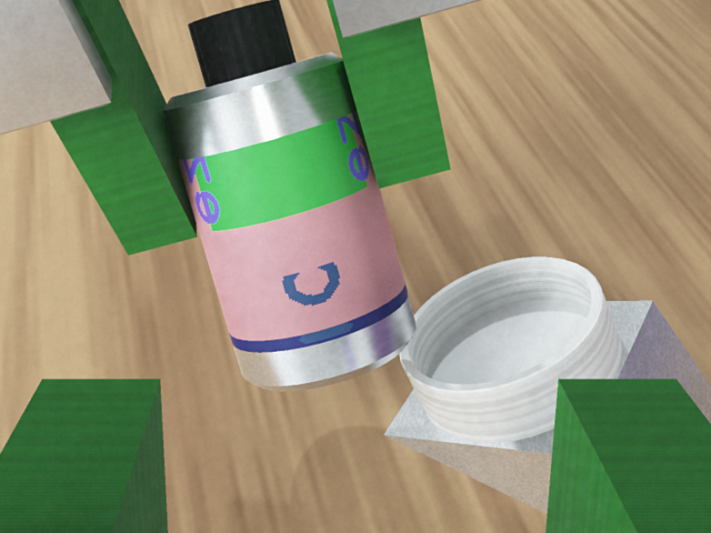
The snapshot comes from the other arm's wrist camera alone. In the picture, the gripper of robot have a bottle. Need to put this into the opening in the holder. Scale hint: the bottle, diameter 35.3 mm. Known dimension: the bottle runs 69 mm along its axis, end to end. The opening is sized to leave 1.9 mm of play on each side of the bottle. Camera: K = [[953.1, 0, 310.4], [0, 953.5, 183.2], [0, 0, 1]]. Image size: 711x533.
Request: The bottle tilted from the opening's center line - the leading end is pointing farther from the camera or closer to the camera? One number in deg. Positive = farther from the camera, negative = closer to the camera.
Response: -14
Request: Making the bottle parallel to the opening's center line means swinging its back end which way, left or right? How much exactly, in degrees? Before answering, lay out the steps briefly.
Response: Leading end at [331, 356]
50 mm back along its center line: [261, 109]
If it were straight, that would be at [215, 139]
The difference has a component of 49.5 px right
At about 5.47 px/mm, that's 49.5 / 5.47 = 9.0 mm
Its back end leans asin(9.0 / 50) = 10° that way, so its leading end points left
Final answer: Left, 10°
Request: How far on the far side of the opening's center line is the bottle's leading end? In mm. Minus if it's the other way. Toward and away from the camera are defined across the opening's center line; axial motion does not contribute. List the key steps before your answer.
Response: Leading end at [331, 356], opening at [496, 318]
Gap along the axis ≈ 12.2 mm
Pushed straight in, it lands at [356, 403]
Its miss has a component of 15.4 px closer to the camera
Scale that way ≈ 2.81 px/mm
Offset = 15.4 / 2.81 = 5.5 mm
Final answer: -5.5
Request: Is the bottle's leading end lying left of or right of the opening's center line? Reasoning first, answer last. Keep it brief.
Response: Leading end at [331, 356], opening at [496, 318]
Gap along the axis ≈ 12.2 mm
Pushed straight in, it lands at [356, 403]
Its miss has a component of 163.0 px left
Scale that way ≈ 4.94 px/mm
Offset = 163.0 / 4.94 = 33.0 mm
Final answer: Left
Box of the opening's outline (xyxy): [408, 261, 591, 384]
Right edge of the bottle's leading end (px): [408, 335]
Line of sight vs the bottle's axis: 72°
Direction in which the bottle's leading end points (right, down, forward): [0.27, 0.95, 0.13]
